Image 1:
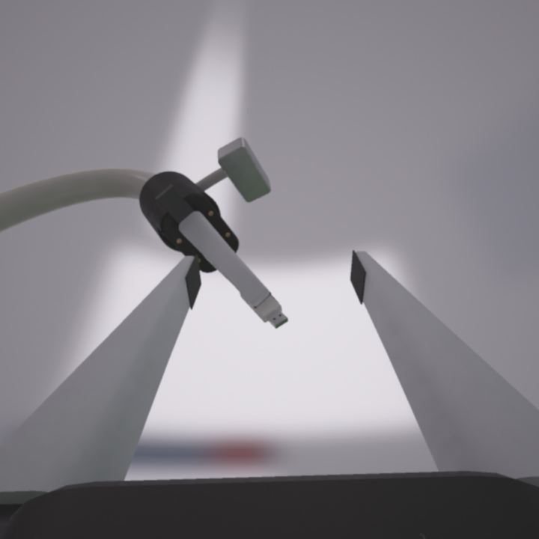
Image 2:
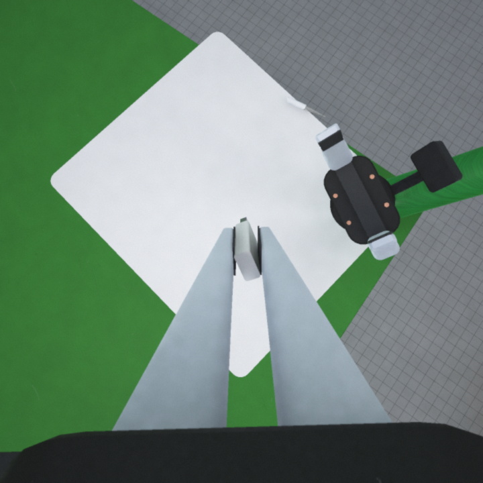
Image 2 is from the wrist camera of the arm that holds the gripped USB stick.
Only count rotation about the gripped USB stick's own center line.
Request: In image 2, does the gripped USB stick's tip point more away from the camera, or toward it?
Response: away
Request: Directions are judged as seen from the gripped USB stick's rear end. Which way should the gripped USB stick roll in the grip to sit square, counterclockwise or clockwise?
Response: clockwise
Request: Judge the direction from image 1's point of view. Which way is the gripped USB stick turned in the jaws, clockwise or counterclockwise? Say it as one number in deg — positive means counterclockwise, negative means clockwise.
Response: -19.4
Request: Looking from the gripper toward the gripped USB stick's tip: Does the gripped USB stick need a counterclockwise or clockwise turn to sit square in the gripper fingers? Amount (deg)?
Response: 19.4 degrees clockwise
